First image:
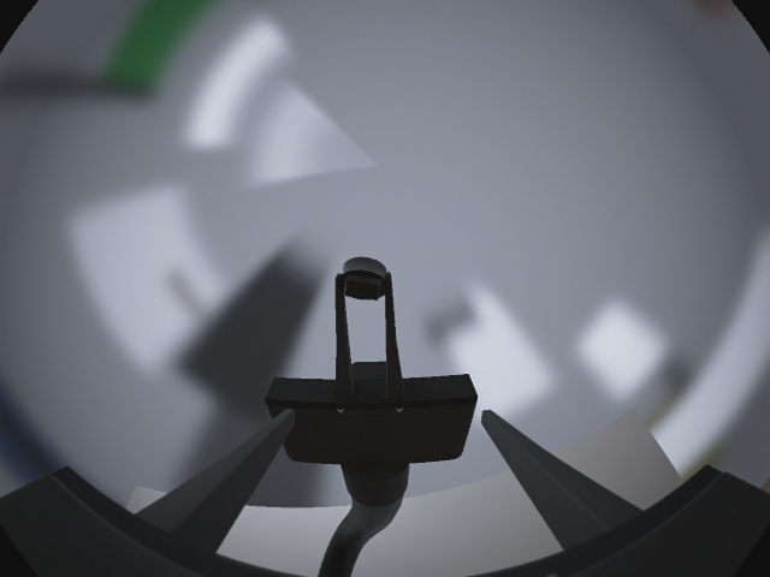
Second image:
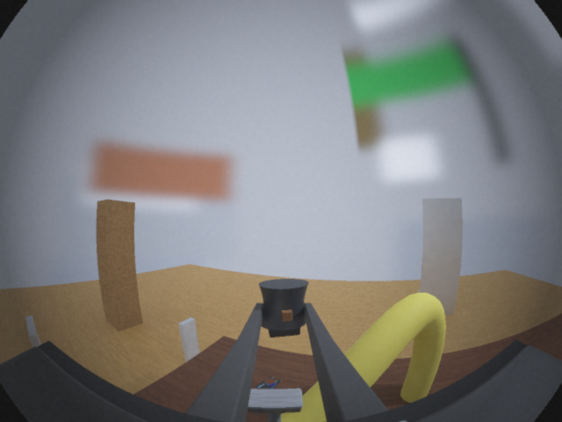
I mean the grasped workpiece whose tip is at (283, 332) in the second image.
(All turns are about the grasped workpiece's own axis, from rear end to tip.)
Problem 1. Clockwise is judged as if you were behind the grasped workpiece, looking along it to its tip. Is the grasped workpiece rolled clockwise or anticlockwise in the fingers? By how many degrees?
anticlockwise, 10°
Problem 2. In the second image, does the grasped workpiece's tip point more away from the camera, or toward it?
away
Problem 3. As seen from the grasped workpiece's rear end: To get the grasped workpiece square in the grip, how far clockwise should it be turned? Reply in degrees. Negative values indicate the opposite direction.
+10
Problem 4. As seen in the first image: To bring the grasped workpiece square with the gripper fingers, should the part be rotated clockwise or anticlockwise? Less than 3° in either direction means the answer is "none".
anticlockwise
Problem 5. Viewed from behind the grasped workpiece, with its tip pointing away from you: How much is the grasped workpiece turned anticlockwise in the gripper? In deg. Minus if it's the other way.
+10
